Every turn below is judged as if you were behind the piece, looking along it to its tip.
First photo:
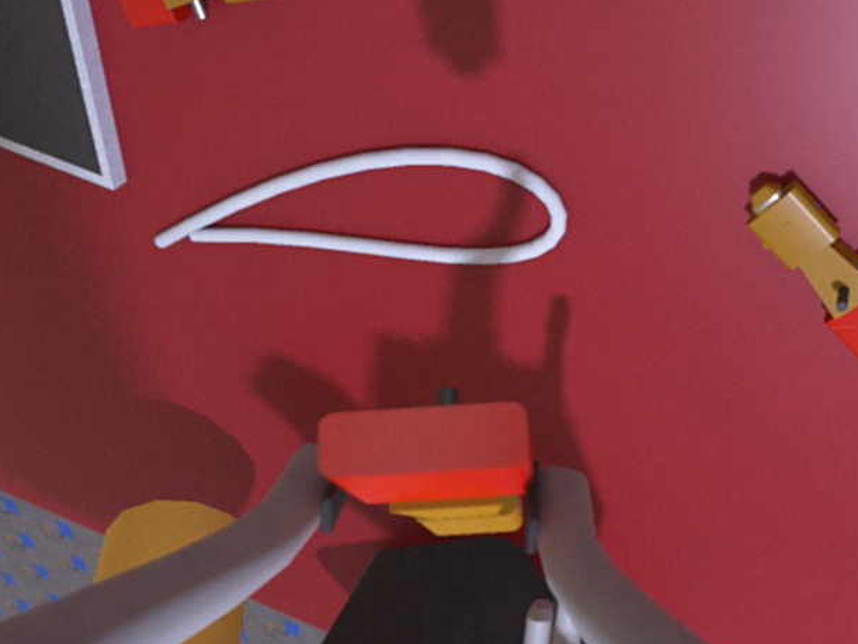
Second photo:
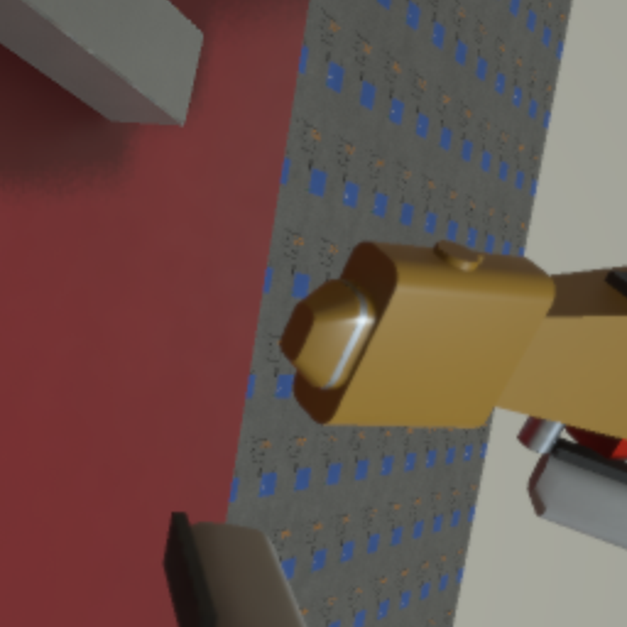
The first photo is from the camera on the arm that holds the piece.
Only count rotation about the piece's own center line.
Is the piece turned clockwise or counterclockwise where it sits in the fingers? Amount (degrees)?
8° counterclockwise
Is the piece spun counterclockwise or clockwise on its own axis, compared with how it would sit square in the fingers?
Counterclockwise
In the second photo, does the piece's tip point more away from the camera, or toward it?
Toward
